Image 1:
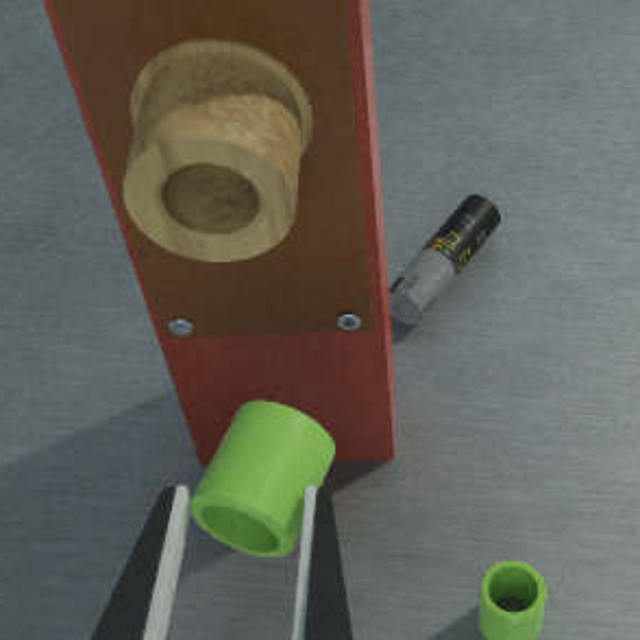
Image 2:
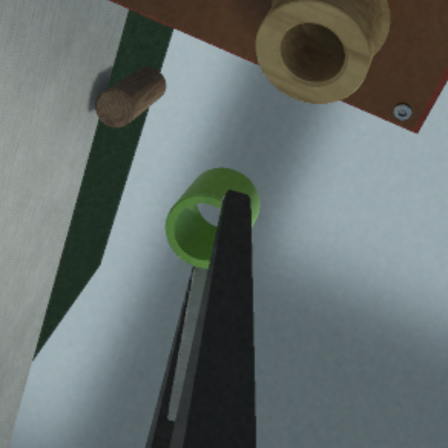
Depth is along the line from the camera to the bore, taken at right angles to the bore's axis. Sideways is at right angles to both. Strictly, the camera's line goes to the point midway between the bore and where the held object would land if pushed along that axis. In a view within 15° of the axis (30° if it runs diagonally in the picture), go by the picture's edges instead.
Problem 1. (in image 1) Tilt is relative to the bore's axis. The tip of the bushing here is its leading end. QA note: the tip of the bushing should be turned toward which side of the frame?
Left
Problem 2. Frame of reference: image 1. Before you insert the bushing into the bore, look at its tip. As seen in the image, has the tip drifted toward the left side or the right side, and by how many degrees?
The right side, 19.3 degrees
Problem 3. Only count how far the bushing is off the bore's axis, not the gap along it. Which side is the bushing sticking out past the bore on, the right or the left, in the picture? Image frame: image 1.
right
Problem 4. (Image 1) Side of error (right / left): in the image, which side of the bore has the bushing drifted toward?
Right
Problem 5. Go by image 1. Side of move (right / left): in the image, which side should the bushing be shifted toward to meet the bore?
Left
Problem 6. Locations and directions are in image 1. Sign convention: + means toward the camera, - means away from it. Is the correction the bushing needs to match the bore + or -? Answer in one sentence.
The correction is +.
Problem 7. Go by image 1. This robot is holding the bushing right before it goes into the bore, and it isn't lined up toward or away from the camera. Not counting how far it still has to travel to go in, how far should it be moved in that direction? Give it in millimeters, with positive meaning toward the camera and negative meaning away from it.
+0.6 mm
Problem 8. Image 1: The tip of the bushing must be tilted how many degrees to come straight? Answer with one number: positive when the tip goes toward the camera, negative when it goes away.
-5.9°
